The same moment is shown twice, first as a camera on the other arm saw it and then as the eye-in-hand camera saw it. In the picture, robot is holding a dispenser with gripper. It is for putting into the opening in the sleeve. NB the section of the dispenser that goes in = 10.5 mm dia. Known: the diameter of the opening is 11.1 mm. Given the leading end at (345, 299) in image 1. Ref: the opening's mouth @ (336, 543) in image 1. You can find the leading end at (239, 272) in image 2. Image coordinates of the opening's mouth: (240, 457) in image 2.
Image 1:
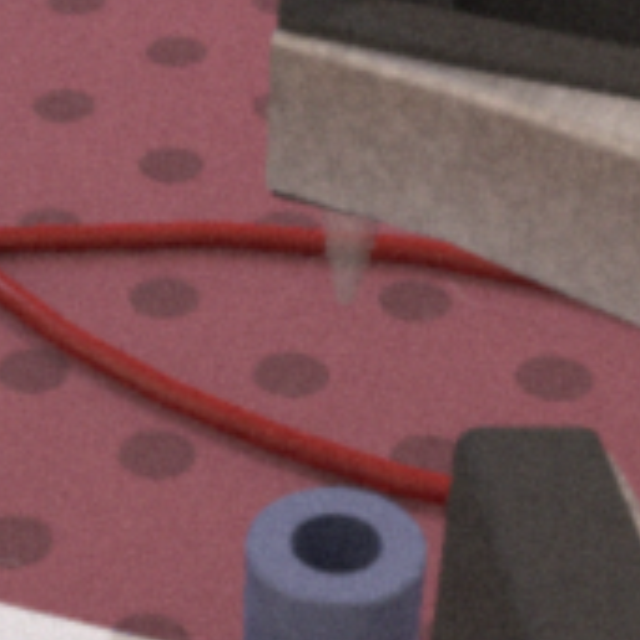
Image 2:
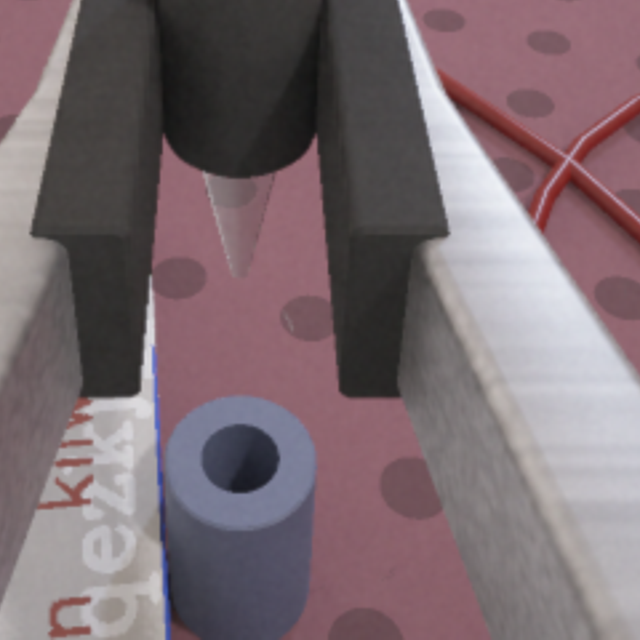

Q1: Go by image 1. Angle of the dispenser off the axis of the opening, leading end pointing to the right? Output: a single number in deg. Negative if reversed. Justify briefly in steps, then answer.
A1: Leading end at (345, 299)
10 mm back along its center line: (350, 222)
If it were straight, that would be at (350, 222)
The difference has a component of 0.0 px to the right
At about 9.52 px/mm, that's 0.0 / 9.52 = 0.0 mm
Its tail end leans asin(0.0 / 10) = 0° that way
Final answer: 0
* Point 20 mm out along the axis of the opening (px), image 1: (345, 413)
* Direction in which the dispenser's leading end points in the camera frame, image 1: [0.04, 0.76, 0.65]
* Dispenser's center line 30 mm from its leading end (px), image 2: (239, 77)
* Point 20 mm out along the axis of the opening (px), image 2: (240, 362)
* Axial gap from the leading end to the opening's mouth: 35.7 mm
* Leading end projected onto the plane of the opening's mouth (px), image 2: (239, 452)
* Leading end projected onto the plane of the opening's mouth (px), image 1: (329, 541)
